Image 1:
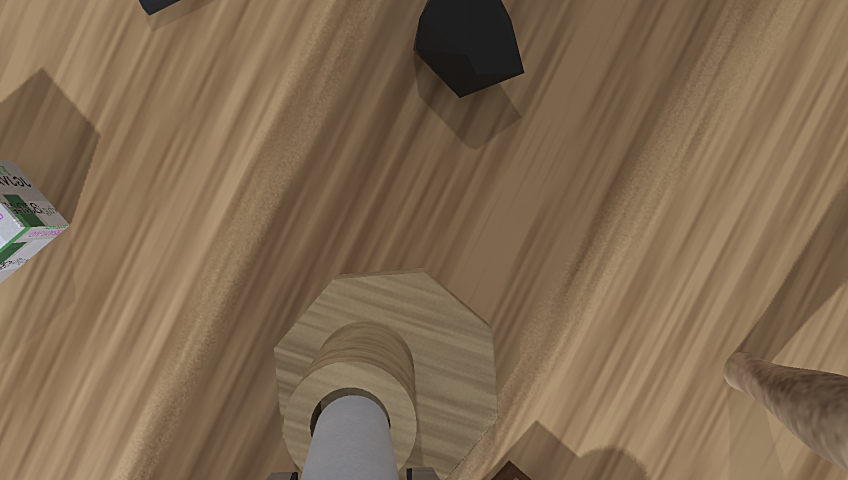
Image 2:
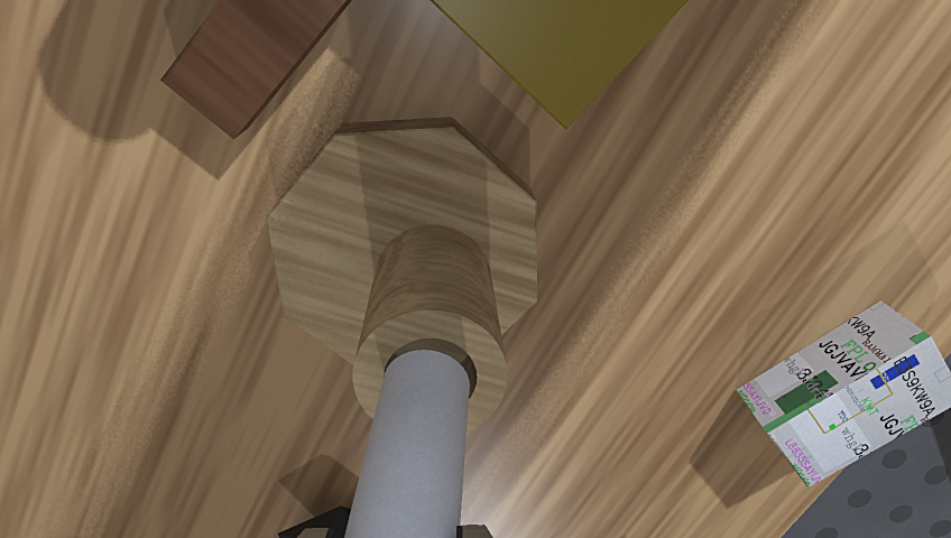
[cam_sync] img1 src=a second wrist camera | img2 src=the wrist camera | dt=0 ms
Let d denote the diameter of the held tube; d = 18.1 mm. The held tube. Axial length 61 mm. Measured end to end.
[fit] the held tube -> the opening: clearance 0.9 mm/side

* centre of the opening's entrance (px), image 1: [350, 426]
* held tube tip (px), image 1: [352, 432]
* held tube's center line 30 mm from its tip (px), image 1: [350, 475]
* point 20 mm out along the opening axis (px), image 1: [341, 462]
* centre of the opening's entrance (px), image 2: [430, 378]
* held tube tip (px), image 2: [426, 384]
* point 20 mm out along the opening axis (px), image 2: [428, 439]
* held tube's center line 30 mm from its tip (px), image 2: [408, 501]
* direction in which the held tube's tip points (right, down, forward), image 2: [0.04, -0.51, 0.86]
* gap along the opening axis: 2.8 mm
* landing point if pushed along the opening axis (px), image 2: [426, 376]
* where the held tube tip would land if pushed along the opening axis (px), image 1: [353, 428]
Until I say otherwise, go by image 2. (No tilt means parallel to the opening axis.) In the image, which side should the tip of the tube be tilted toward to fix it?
Left
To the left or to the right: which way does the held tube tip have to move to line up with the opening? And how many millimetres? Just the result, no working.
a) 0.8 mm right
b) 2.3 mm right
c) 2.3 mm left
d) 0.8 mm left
a
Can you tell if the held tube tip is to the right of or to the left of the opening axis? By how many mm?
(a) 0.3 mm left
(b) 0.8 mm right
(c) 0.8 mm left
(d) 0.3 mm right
c
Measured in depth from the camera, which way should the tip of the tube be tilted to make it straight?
Away from the camera
